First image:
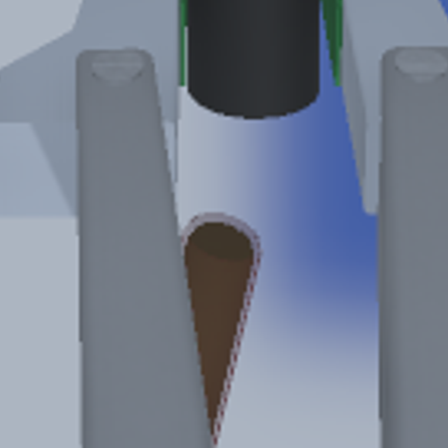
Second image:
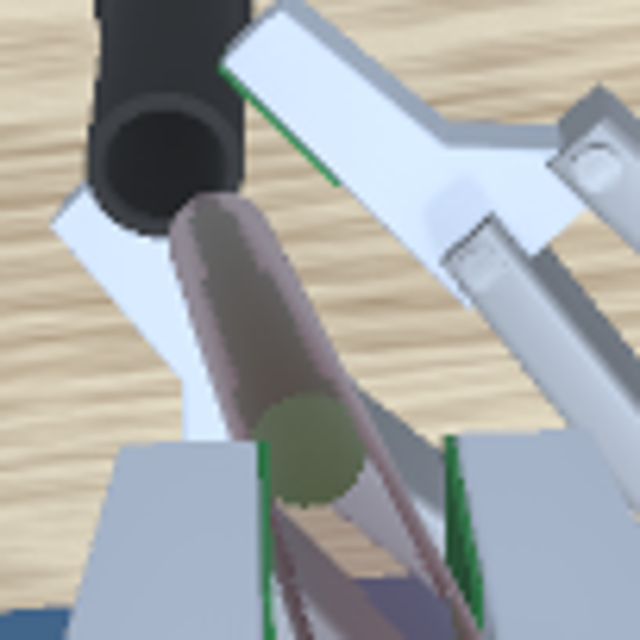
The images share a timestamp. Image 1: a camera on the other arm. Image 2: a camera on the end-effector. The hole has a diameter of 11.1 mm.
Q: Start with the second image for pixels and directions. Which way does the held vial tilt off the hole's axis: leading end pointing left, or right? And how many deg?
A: 6 deg left

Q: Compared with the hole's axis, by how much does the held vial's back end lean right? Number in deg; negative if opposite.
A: 6

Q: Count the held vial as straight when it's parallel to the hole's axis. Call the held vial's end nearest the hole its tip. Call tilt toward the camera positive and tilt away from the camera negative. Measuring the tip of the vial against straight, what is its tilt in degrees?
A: -11°

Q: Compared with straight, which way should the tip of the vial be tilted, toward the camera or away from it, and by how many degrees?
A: Toward the camera, 11°

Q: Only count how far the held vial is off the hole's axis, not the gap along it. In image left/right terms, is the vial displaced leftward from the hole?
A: No

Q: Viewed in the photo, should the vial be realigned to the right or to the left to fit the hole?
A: Left
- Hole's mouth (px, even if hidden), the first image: (253, 87)
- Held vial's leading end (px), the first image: (223, 235)
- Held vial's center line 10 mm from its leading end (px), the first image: (205, 314)
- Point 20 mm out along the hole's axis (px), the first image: (253, 252)
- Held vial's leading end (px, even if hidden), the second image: (219, 239)
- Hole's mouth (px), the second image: (164, 166)
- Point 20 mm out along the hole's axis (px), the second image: (159, 261)
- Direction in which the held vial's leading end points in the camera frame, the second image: [-0.13, -0.13, 0.98]
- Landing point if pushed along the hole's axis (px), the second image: (219, 167)
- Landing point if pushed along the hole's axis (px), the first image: (223, 102)

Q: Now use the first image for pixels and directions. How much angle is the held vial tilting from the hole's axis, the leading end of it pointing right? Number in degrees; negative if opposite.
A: 12

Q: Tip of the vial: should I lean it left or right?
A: Left.

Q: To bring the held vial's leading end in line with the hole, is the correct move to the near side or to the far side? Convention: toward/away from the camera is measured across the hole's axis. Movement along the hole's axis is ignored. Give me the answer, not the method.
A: Far side

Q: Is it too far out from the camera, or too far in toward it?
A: Too far in toward the camera, 4 mm.
